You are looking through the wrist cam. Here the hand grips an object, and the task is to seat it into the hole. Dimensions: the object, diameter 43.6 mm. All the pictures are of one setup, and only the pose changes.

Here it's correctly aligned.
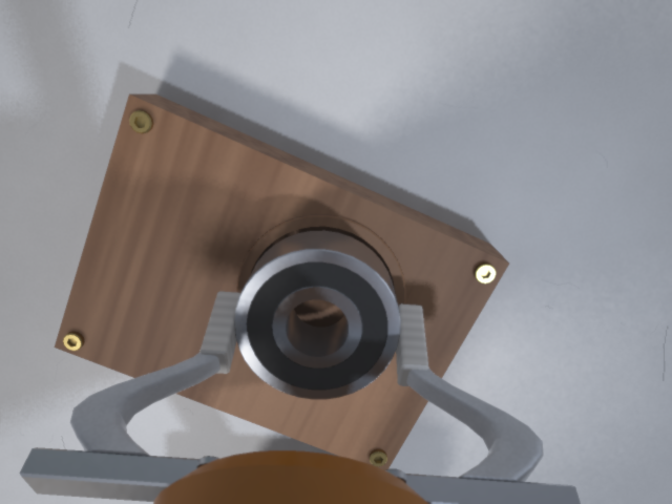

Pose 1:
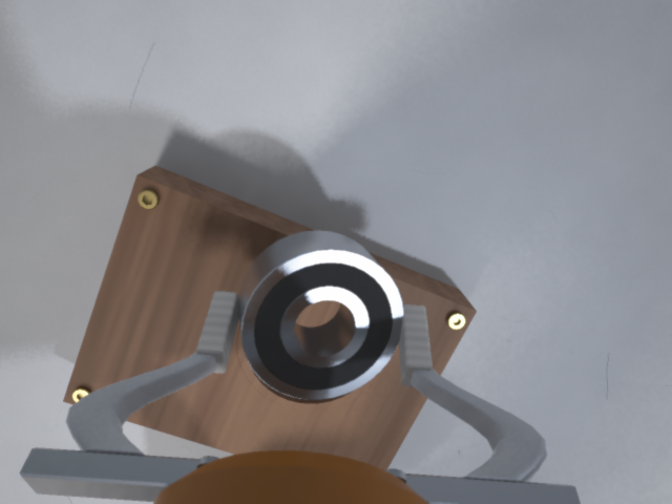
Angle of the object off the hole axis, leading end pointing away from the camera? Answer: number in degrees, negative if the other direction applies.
-1

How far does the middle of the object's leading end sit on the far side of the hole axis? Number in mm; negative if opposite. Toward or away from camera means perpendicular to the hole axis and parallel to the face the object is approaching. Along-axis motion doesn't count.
-23

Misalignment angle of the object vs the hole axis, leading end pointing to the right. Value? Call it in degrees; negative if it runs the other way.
-9

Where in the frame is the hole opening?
(313, 347)

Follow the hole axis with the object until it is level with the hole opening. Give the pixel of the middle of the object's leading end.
(312, 284)

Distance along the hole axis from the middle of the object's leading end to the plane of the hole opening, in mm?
14 mm

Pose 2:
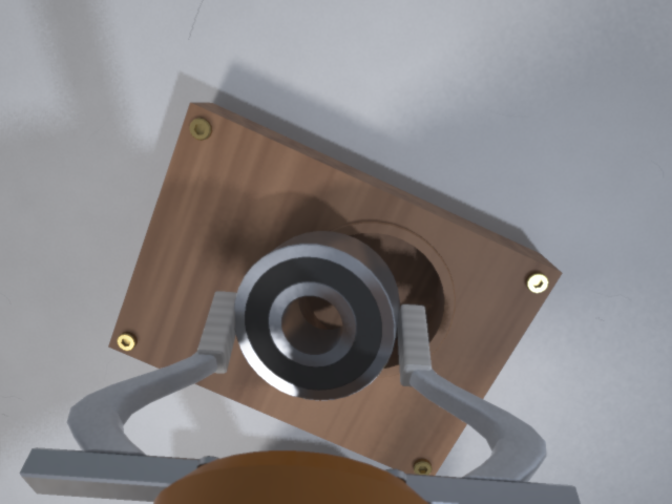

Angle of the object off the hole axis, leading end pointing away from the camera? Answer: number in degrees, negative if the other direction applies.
+2

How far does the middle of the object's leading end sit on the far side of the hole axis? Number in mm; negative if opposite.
0

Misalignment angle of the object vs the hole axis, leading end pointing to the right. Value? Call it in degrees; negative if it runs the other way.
+7

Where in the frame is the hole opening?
(369, 304)

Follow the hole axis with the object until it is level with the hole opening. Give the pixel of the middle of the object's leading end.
(327, 298)

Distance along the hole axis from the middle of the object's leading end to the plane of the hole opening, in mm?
4 mm

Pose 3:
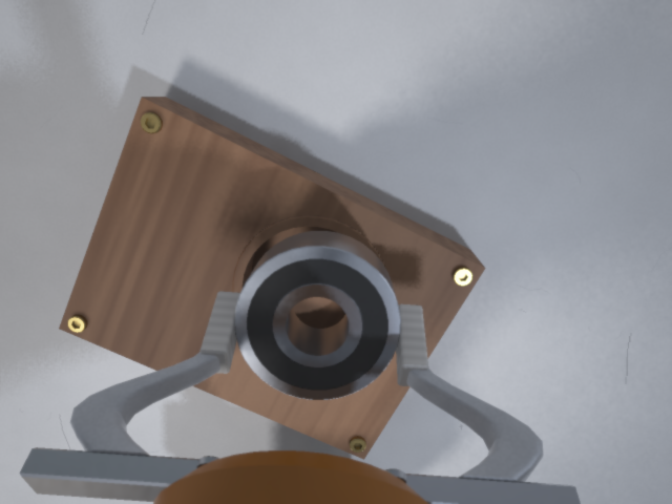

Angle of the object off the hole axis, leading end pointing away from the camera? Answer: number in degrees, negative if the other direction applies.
+3

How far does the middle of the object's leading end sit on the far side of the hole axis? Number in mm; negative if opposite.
-3

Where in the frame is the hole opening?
(310, 292)

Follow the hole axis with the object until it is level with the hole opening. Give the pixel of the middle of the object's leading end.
(322, 284)

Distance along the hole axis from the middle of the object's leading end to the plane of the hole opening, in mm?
14 mm
